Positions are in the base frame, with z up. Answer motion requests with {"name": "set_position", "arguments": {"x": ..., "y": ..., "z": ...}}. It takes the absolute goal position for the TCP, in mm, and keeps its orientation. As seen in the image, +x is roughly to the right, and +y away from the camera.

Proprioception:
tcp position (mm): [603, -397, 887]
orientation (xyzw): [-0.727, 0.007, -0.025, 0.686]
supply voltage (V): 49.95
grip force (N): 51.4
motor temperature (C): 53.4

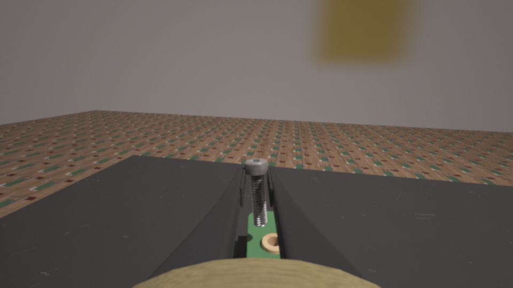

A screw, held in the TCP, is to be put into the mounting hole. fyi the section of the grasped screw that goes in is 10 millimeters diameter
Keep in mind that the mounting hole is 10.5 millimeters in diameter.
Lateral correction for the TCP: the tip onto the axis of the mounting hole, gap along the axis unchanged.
{"name": "set_position", "arguments": {"x": 614, "y": -397, "z": 887}}
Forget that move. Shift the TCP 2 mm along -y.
{"name": "set_position", "arguments": {"x": 603, "y": -399, "z": 887}}
